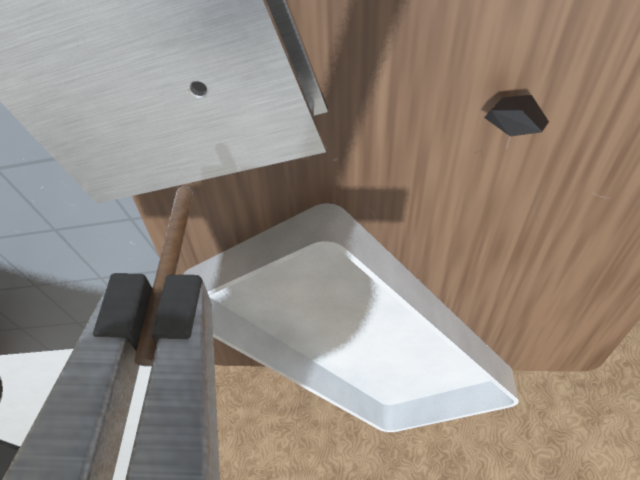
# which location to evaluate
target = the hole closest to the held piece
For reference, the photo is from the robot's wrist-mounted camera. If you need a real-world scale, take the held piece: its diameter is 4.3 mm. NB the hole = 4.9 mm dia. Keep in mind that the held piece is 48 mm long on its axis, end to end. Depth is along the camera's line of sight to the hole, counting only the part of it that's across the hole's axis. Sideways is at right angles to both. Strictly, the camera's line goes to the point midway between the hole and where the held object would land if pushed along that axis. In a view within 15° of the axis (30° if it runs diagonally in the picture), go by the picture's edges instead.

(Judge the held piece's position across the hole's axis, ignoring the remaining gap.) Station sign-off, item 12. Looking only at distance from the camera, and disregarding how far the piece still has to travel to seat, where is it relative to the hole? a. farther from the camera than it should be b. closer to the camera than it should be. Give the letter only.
a

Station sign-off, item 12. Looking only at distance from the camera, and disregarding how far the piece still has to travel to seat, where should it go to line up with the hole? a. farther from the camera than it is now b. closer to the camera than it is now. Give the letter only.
b

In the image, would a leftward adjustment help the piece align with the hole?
Yes

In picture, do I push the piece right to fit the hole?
No

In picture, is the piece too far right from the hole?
Yes

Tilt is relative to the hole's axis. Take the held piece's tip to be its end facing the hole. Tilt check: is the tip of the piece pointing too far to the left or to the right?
left

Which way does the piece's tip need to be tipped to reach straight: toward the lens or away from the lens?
Away from the lens, by 3.5°.

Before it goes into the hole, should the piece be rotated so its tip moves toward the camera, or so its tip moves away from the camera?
It should be rotated so its tip moves away from the camera.
